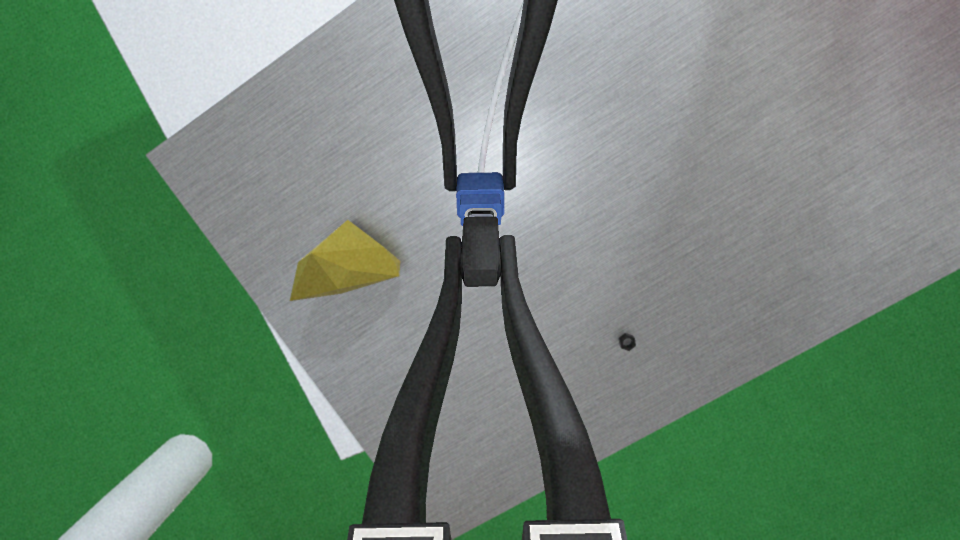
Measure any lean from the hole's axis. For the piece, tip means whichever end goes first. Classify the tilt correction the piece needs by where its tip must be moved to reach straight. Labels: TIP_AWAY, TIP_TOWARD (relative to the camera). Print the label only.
TIP_TOWARD

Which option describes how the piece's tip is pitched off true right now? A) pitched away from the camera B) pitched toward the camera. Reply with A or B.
A

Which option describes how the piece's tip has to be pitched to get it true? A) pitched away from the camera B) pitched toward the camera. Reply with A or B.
B
